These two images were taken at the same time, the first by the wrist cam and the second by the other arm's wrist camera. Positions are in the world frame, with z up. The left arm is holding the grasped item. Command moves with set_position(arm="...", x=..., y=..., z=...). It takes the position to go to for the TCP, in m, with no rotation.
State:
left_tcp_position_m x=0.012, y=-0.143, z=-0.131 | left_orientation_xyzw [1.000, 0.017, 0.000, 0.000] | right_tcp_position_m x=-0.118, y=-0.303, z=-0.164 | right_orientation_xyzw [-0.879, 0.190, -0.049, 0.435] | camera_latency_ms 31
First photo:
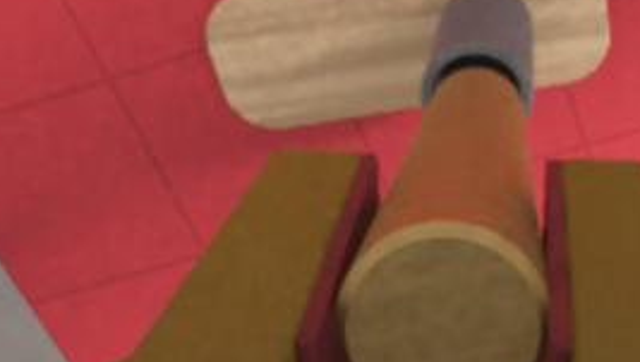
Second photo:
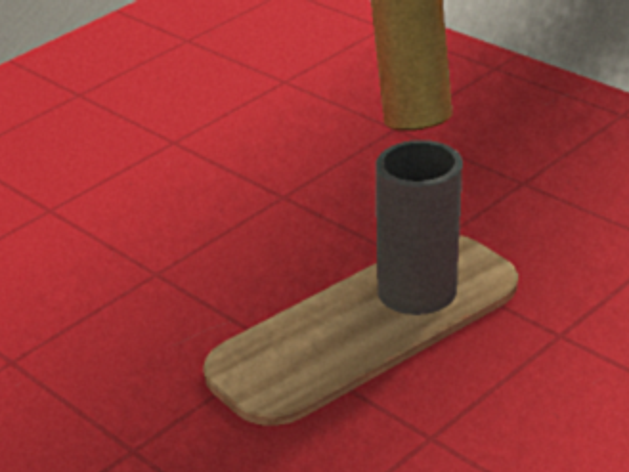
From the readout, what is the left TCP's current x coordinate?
0.012

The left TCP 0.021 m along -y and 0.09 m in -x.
set_position(arm="left", x=-0.078, y=-0.164, z=-0.131)
